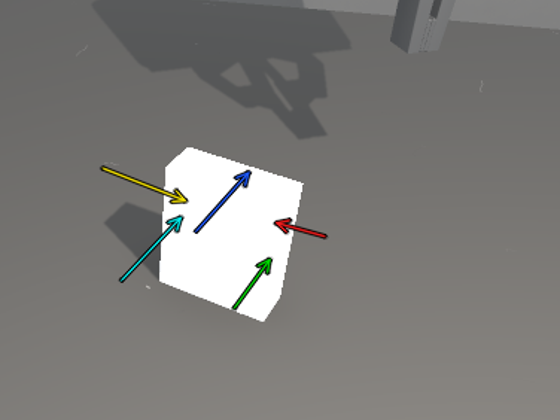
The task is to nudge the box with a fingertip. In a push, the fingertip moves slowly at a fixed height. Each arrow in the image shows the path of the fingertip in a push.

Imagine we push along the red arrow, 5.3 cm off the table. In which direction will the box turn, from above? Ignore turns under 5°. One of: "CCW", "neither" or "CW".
neither
